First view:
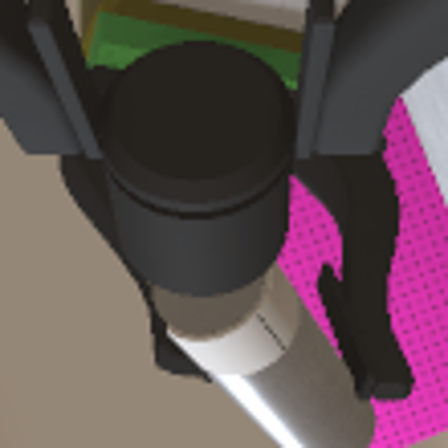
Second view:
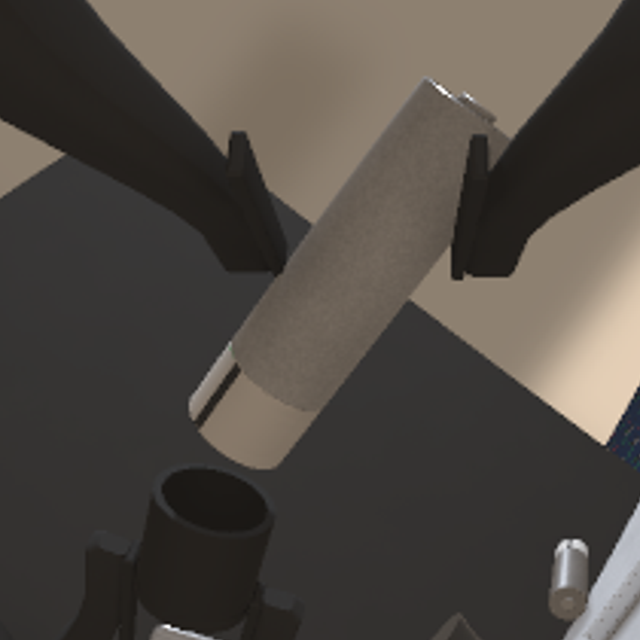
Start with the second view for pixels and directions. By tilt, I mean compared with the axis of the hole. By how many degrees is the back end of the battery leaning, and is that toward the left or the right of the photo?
19°, toward the right.
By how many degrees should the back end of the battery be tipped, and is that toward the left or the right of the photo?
19°, toward the left.
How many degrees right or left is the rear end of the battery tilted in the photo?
19° right.
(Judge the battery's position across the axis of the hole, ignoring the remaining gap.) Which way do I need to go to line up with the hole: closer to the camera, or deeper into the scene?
Closer to the camera.
